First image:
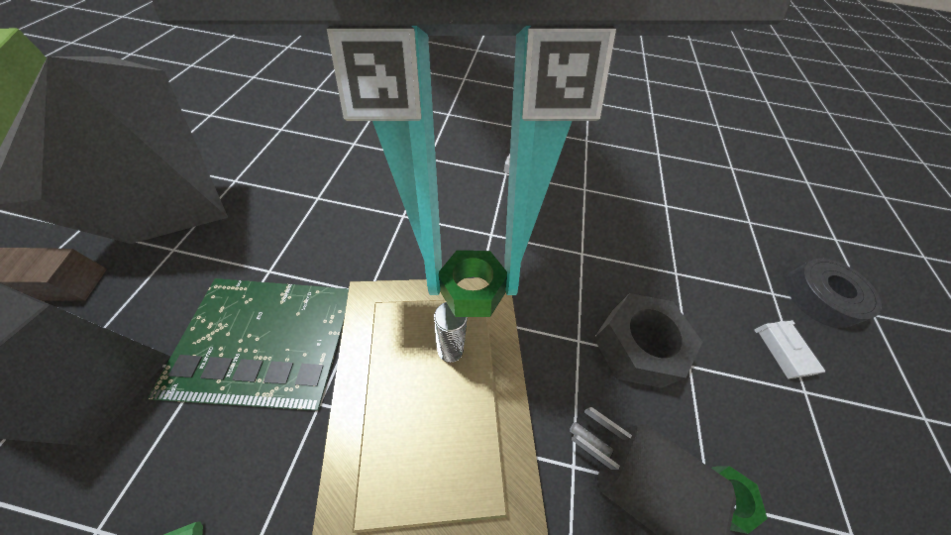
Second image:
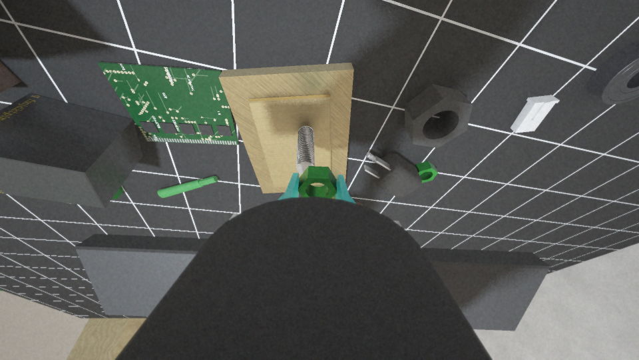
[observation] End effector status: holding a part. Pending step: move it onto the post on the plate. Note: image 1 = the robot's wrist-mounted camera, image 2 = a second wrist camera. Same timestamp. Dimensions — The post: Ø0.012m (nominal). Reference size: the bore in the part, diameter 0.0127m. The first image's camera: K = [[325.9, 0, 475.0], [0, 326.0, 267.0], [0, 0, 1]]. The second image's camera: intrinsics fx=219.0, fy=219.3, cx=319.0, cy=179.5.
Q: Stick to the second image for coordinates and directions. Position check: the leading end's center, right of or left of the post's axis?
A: right
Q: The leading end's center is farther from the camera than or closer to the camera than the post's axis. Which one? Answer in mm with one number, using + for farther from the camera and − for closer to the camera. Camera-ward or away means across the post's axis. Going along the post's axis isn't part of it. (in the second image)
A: -3.4
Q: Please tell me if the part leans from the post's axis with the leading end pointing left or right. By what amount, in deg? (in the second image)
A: right, 4°
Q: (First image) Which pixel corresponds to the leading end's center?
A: (473, 292)
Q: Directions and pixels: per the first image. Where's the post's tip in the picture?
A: (450, 315)
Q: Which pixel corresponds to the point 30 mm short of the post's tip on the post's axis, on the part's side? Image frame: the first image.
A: (451, 271)
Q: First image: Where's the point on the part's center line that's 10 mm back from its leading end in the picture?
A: (472, 274)
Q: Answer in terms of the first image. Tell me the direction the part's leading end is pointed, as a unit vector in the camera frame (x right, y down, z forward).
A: [0.00, 0.63, 0.78]
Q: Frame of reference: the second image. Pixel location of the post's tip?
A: (305, 169)
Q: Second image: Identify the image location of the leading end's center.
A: (317, 178)
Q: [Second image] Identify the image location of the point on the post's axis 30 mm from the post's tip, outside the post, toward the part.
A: (305, 209)
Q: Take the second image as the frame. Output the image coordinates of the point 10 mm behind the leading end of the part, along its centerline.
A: (317, 191)
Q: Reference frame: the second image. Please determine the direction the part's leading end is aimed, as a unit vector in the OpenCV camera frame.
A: [0.02, -0.67, 0.74]
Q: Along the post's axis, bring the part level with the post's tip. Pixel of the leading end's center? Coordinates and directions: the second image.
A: (317, 165)
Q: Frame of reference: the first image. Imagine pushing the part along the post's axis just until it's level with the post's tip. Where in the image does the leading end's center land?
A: (471, 307)
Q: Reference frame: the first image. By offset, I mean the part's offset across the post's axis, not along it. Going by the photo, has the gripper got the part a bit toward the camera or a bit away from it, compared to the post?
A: A bit away from the camera, 3.8 mm.
